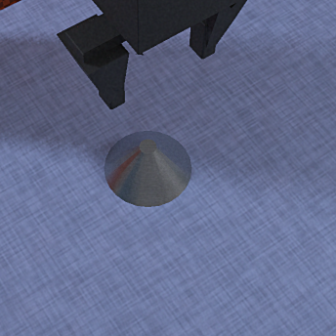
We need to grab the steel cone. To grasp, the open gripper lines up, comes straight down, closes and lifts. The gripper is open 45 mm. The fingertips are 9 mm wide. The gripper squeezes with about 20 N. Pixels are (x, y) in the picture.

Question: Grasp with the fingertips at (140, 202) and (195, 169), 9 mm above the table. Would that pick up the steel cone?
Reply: No
